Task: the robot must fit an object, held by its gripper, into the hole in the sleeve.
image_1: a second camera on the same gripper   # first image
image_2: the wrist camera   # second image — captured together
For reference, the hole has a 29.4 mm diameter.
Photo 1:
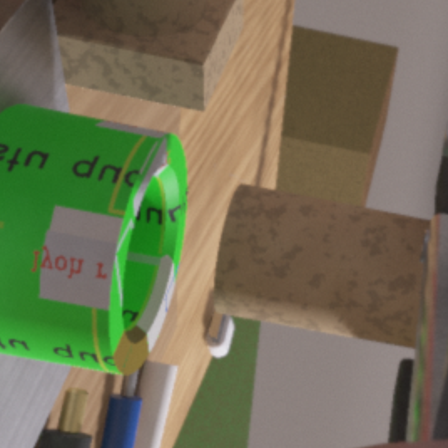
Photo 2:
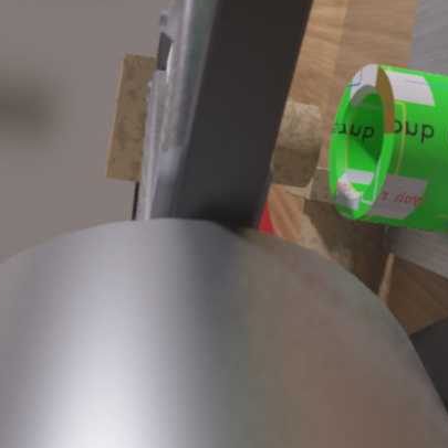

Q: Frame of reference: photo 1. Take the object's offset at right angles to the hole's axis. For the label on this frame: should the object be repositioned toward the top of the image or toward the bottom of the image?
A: Bottom
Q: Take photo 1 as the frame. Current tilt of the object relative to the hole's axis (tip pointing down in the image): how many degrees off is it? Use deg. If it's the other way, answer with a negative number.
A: 0
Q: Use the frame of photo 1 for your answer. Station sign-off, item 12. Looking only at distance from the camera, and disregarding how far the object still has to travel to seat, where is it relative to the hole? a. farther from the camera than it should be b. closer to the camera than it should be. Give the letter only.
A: b
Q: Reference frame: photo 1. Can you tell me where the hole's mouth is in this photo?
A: x=152, y=254
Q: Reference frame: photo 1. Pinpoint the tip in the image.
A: x=230, y=248
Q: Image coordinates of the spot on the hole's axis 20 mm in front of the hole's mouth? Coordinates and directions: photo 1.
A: x=260, y=275
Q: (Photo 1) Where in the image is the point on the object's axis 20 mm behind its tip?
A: x=337, y=268
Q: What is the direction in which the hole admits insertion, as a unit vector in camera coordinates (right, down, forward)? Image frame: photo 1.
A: [-0.98, -0.18, -0.08]
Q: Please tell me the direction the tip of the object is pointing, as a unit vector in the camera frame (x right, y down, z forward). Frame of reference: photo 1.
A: [-0.98, -0.18, -0.08]
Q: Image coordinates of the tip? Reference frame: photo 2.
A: x=307, y=146
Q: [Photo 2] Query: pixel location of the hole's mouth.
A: x=358, y=141
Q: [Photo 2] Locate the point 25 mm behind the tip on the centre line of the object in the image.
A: x=223, y=133
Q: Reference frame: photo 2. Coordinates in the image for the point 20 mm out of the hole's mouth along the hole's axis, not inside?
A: x=290, y=130
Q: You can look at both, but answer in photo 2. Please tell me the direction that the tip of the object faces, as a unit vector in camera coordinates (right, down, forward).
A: [0.99, 0.15, 0.06]
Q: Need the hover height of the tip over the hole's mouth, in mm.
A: 14 mm
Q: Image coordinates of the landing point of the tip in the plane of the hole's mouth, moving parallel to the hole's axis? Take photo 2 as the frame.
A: x=353, y=153
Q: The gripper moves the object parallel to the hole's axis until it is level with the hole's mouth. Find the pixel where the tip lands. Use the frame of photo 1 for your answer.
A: x=154, y=233
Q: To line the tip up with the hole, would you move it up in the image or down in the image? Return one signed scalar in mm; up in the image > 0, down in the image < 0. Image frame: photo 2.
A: 4
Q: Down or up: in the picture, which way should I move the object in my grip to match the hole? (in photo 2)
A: up
